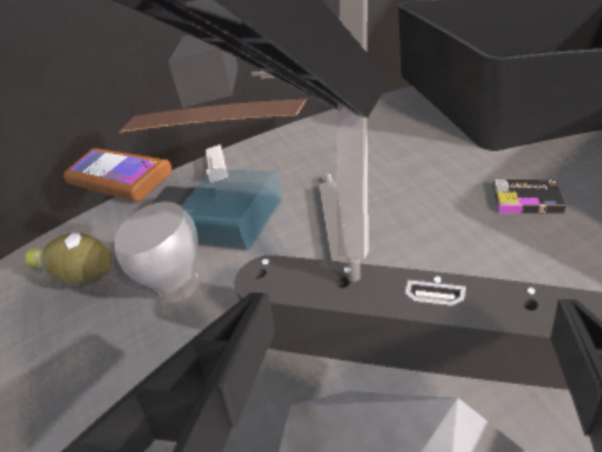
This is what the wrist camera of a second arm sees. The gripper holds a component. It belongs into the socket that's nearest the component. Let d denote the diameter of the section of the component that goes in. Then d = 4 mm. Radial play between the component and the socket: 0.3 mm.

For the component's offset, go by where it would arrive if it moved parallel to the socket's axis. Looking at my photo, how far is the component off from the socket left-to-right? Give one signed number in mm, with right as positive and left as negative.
+3.4 mm
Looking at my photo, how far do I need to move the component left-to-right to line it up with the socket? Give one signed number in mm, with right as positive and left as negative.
-3.4 mm
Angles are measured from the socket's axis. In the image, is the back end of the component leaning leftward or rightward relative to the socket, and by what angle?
Rightward, 7.7°
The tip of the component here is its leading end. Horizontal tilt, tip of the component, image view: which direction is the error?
Left
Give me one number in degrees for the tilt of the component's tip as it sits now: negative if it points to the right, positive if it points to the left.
+7.7°
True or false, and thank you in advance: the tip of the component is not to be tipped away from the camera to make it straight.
False
